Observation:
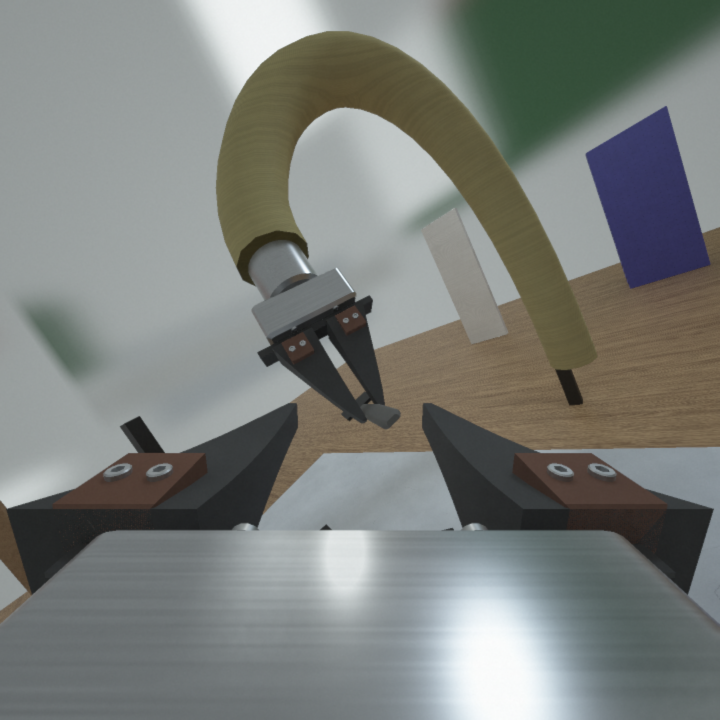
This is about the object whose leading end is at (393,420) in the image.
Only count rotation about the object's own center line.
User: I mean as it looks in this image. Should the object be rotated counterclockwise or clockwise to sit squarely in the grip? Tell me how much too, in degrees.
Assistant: clockwise, 13°

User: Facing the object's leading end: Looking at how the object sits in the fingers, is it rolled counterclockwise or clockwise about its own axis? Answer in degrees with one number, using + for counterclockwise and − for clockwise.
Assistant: 13
